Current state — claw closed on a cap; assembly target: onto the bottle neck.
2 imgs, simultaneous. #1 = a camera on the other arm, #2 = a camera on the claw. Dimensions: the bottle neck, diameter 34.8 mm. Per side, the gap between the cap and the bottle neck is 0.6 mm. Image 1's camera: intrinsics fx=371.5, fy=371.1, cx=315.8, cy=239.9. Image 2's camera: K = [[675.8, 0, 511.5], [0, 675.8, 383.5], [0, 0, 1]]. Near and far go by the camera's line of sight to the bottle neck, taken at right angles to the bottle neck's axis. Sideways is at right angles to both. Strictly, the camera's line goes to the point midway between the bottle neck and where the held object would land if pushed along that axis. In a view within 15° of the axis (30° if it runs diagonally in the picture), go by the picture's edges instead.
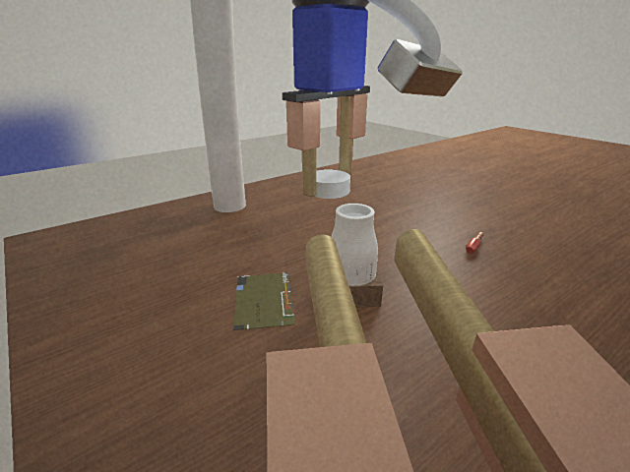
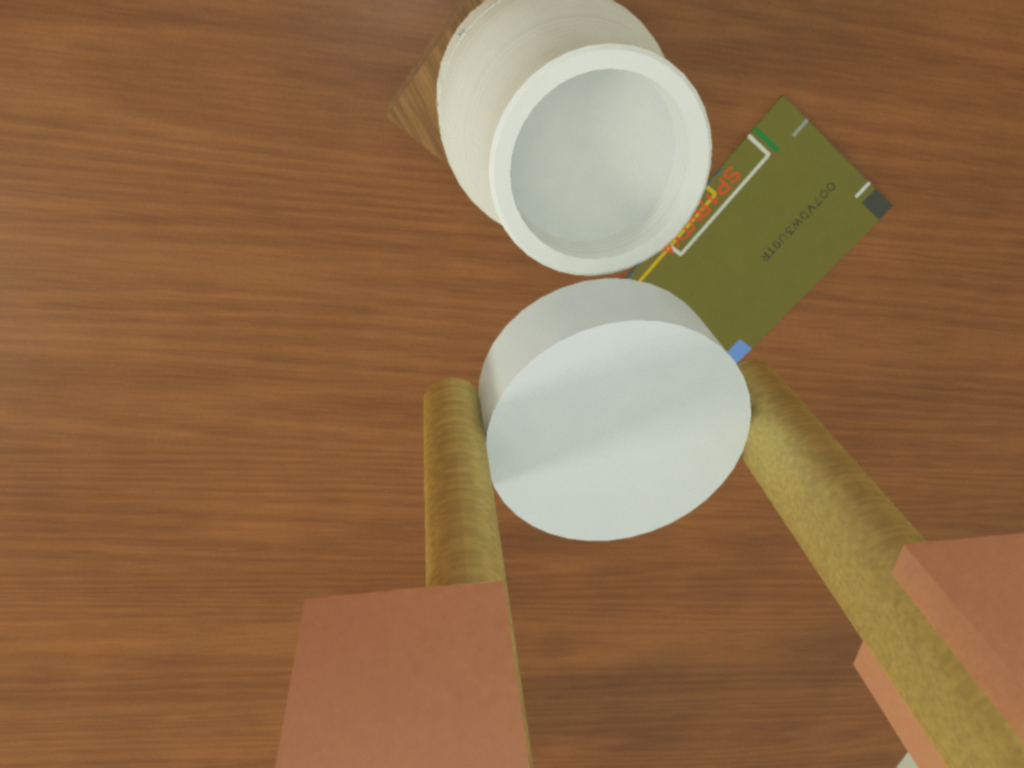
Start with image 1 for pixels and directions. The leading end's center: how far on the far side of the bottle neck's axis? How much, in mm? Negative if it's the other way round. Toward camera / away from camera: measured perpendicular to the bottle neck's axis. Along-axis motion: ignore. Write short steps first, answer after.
Image 1: leading end at [328, 191], bottle neck at [355, 210]
Image 2: leading end at [597, 389], bottle neck at [602, 170]
Let g be the gap along the axis, d the offset away from image 1's camera, and s the offset to the right in image 1
s ≈ -24.8 mm
In image 1 it looks 17.1 mm out along the axis: 0.92 g + 0.39 d + 0.02 s = 17.1
In image 2 it looks -24.1 mm across the axis (right is positive): -1.0 d + 0.08 s = -24.1
Solving: g = 9.8 mm, d = 22.1 mm
So: 22.1
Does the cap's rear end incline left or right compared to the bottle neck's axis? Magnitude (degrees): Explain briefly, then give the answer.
Leading end at [328, 191]
10 mm back along its center line: [328, 180]
If it were straight, that would be at [328, 180]
The difference has a component of 0.0 px left
At about 1.07 px/mm, that's 0.0 / 1.07 = 0.0 mm
Its rear end leans asin(0.0 / 10) = 0° that way
So: 0°
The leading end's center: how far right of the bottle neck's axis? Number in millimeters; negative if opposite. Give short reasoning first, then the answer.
Leading end at [328, 191], bottle neck at [355, 210]
Gap along the axis ≈ 9.6 mm
Pushed straight on, it lands at [328, 200]
Its miss has a component of 26.9 px left
Scale that way ≈ 1.08 px/mm
Offset = 26.9 / 1.08 = 24.9 mm
So: -24.9
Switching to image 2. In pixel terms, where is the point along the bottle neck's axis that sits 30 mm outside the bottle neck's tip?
[663, 237]
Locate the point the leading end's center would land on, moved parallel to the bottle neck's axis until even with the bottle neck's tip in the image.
[585, 361]
